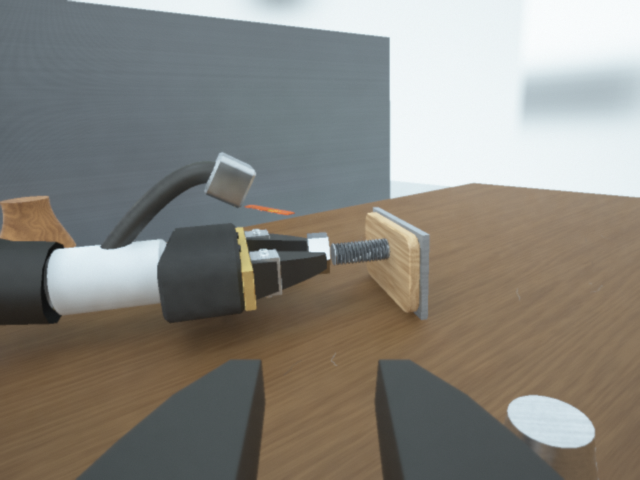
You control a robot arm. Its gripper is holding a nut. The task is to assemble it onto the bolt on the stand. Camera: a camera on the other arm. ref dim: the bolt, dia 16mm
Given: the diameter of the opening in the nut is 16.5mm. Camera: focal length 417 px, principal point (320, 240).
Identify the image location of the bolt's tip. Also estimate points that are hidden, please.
(332, 254)
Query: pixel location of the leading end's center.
(328, 252)
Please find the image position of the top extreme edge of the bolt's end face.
(331, 244)
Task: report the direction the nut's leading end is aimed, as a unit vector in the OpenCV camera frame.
[0.99, -0.07, 0.07]
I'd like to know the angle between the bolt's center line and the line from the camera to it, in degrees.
78
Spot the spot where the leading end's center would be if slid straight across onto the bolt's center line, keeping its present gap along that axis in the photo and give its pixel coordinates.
(328, 255)
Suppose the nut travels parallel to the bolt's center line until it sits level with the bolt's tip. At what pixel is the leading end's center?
(332, 252)
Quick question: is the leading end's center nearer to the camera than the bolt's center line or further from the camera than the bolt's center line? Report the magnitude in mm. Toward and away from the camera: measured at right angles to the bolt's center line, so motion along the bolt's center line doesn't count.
Can't tell exactly from this view: somewhere between 5.0 mm nearer and 9.0 mm further. I'd look again from closer, or from another side.
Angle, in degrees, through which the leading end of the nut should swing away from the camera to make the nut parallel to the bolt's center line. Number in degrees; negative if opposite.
6
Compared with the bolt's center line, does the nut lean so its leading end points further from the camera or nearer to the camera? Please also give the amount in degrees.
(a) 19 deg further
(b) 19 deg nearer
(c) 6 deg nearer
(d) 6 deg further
c
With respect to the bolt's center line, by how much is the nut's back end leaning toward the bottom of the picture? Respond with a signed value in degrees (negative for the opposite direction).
-2
